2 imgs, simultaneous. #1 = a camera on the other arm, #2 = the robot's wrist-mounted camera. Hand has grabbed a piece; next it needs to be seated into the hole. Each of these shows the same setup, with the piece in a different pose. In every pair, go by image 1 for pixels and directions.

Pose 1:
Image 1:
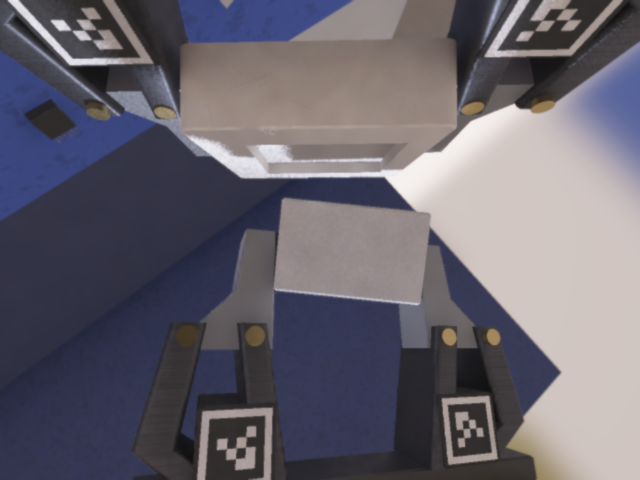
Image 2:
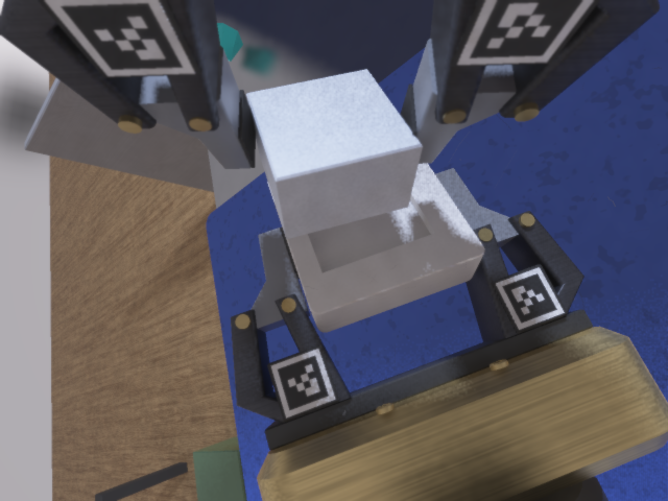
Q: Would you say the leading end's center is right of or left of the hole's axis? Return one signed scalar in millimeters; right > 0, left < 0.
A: 6.9
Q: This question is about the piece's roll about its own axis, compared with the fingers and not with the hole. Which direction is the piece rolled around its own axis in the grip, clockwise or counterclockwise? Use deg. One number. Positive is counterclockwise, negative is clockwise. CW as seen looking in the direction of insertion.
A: 17
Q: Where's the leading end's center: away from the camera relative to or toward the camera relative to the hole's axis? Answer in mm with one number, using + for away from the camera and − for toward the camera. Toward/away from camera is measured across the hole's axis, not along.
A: 4.6
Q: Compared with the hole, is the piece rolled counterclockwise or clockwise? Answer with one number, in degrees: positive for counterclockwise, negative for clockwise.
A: -1
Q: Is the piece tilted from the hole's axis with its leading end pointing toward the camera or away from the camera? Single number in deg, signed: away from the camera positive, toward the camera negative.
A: -2

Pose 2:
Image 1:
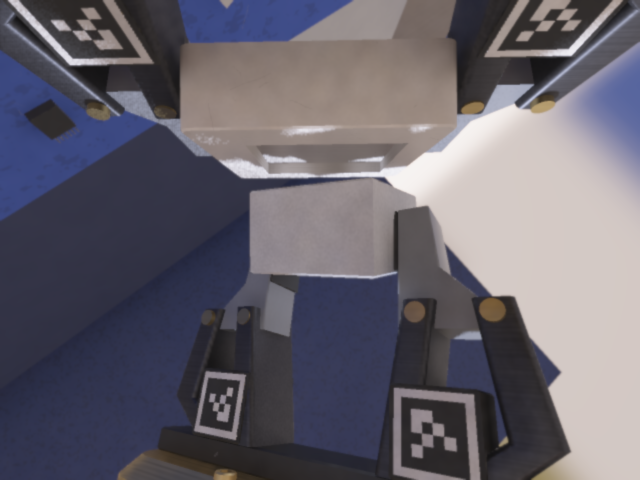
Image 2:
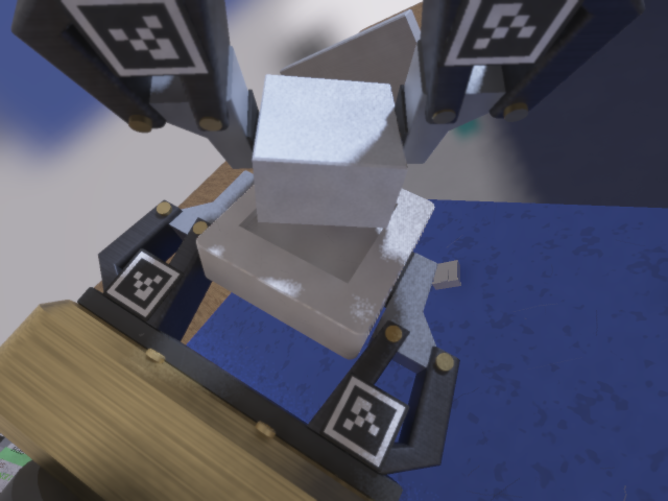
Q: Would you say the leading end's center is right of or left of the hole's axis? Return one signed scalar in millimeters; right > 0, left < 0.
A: 3.6
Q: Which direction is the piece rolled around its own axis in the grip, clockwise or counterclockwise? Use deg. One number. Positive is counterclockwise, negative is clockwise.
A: 0
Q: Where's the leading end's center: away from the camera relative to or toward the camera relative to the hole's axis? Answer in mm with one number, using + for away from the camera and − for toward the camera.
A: 4.9
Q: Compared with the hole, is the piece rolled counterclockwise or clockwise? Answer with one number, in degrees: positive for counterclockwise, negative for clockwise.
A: 30
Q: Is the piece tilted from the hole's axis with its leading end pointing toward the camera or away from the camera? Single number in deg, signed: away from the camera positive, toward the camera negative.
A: 2

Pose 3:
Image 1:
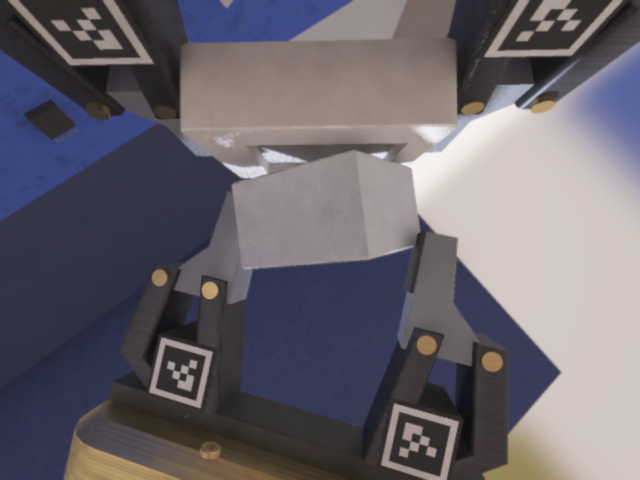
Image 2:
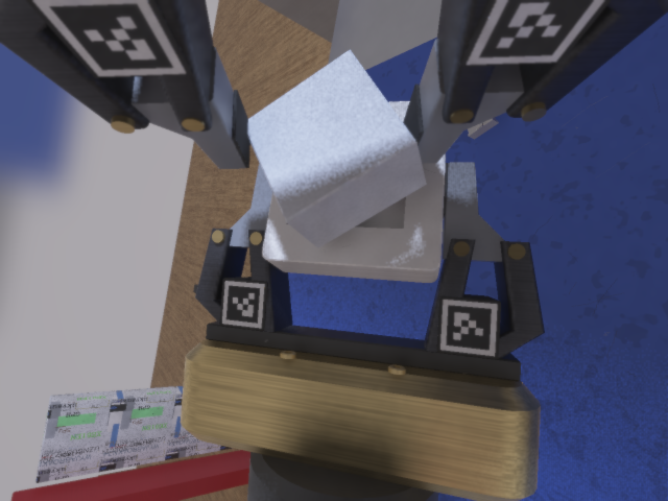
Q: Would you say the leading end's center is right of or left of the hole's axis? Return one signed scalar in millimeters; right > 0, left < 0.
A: 0.3
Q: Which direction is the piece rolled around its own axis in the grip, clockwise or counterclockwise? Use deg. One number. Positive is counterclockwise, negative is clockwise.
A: 24
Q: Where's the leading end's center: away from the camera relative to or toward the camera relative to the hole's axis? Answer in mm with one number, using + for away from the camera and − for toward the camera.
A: -2.2
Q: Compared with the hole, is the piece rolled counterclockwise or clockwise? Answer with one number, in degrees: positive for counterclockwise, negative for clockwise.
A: 33
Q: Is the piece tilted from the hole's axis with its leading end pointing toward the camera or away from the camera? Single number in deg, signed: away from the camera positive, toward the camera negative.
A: 0

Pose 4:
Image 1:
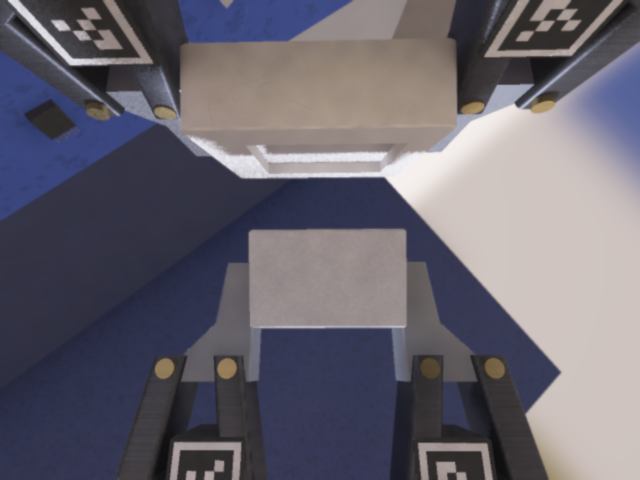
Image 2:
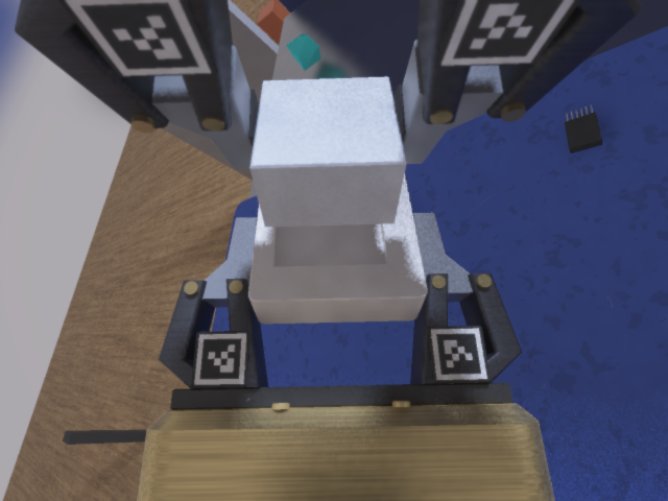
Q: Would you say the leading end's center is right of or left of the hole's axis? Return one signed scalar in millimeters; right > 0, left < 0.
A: 0.0
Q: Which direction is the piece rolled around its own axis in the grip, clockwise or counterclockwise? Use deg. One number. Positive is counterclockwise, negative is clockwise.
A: 0
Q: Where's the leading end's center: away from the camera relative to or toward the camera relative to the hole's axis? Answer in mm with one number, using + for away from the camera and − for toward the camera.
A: 0.0
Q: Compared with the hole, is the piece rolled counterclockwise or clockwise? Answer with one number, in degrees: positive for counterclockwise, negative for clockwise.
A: 0
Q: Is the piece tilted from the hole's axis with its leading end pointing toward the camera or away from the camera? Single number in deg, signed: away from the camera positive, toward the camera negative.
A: 0

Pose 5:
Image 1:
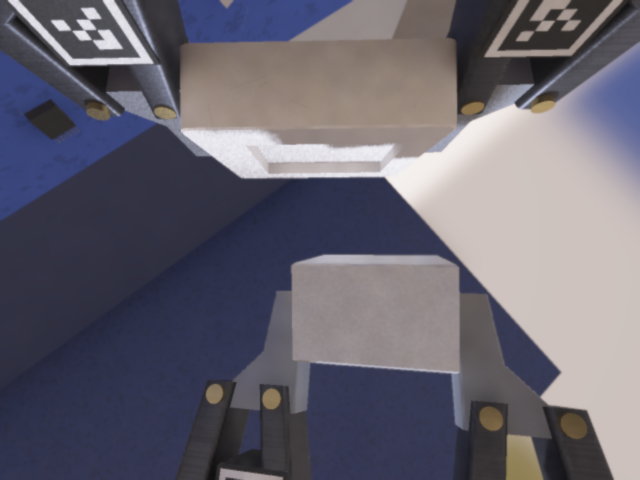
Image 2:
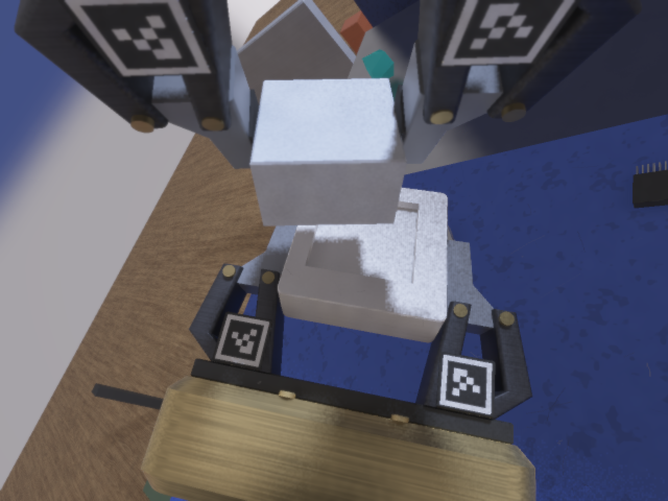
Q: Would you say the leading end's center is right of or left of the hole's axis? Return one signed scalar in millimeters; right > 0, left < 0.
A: 13.6
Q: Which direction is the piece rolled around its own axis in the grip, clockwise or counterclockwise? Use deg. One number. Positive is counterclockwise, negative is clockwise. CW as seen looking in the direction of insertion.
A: 0
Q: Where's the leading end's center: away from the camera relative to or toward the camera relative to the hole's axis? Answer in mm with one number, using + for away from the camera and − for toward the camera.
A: -3.1
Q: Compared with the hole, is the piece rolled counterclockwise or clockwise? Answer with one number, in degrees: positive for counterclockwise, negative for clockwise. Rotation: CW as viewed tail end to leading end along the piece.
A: 12
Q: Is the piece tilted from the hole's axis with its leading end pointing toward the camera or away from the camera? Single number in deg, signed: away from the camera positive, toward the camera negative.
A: 0
